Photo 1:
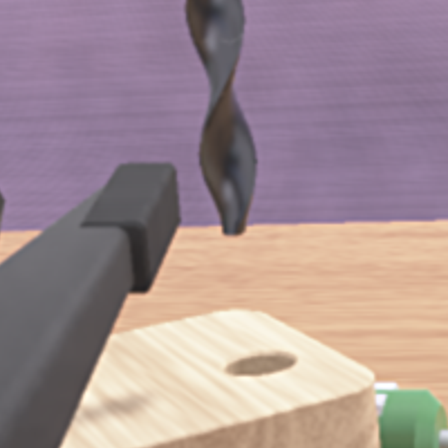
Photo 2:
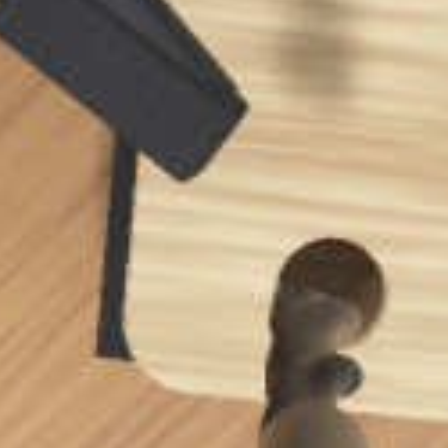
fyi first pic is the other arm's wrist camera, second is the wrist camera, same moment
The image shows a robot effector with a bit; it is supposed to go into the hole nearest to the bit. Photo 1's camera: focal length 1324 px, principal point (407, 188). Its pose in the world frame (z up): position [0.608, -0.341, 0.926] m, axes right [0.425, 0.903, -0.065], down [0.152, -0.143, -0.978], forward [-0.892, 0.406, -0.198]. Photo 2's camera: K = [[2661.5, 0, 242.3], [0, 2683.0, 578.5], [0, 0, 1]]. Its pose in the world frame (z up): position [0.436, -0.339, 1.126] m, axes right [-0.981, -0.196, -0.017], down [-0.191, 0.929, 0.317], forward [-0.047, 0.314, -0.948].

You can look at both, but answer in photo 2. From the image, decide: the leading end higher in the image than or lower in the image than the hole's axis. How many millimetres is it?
higher, 3.0 mm
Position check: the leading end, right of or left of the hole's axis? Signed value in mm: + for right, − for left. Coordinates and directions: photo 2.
-1.8
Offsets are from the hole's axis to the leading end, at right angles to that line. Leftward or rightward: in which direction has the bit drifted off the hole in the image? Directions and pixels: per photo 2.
Leftward
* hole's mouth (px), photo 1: (258, 363)
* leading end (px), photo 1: (234, 229)
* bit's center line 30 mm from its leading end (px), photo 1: (216, 28)
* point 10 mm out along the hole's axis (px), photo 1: (253, 301)
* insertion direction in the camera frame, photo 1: [0.07, 0.98, 0.20]
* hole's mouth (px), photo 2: (330, 292)
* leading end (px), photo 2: (315, 311)
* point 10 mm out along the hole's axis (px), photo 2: (332, 314)
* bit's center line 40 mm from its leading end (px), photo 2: (313, 424)
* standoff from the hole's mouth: 22.1 mm
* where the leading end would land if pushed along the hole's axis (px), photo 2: (313, 263)
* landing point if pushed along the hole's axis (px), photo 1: (247, 370)
